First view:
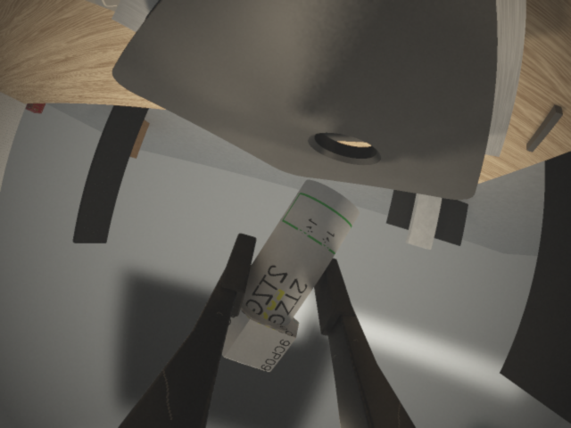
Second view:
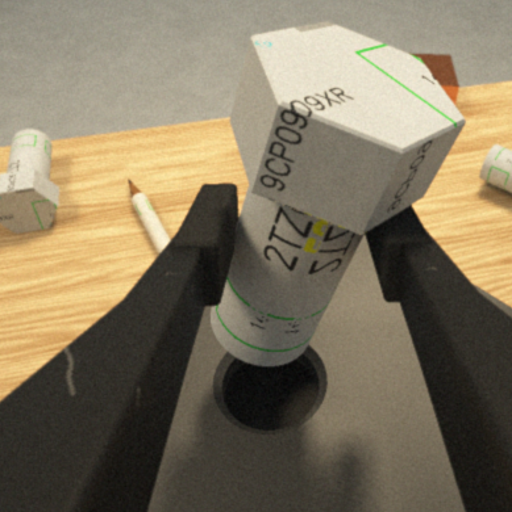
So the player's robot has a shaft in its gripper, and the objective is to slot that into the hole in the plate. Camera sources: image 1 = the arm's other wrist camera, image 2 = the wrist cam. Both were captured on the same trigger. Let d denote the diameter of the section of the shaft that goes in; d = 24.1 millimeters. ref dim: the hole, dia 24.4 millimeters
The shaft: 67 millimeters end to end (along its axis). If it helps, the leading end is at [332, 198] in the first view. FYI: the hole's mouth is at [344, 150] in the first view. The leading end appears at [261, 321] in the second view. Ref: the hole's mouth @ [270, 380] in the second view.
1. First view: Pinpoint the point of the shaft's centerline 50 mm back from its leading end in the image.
[261, 308]
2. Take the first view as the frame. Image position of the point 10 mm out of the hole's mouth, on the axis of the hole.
[337, 175]
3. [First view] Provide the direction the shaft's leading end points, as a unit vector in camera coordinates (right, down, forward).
[0.54, -0.84, 0.07]
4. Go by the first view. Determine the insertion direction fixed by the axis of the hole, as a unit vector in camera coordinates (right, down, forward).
[0.28, -0.96, 0.05]
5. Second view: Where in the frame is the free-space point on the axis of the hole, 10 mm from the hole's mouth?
[268, 357]
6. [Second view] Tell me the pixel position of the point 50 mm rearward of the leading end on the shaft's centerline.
[328, 156]
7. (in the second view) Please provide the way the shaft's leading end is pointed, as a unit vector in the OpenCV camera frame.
[-0.29, 0.71, 0.64]
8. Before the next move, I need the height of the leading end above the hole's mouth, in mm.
18.0 mm
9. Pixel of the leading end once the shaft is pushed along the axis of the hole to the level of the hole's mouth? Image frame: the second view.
[265, 363]
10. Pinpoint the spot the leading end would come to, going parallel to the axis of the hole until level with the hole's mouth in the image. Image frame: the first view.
[343, 154]
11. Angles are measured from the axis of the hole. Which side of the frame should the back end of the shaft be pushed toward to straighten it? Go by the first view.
Right
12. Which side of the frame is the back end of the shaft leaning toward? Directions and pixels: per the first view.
Left
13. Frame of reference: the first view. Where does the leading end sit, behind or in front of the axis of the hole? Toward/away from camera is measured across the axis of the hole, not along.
behind
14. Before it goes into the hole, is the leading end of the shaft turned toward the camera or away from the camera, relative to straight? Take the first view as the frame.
away
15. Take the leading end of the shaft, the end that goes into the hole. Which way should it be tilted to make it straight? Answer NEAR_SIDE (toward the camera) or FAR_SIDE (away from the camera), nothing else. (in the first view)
NEAR_SIDE
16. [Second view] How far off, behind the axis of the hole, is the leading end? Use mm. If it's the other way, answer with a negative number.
4.8
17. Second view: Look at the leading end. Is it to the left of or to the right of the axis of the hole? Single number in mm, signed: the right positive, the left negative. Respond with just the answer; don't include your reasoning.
-1.0
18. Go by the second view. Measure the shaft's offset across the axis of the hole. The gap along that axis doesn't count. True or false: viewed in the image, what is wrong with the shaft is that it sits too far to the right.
False
